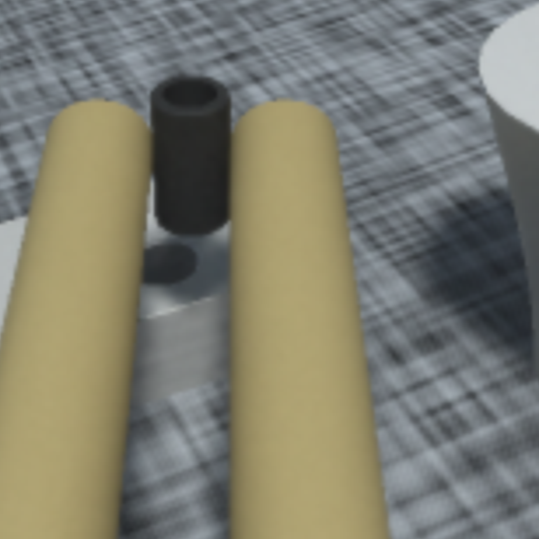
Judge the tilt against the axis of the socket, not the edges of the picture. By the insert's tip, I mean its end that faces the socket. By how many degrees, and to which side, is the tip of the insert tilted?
6.2° to the left
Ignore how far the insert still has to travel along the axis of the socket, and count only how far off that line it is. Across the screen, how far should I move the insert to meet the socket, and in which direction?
5 mm to the left
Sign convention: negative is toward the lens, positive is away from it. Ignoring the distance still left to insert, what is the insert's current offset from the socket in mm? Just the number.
-15
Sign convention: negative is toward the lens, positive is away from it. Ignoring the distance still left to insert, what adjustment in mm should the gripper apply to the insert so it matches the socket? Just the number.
15
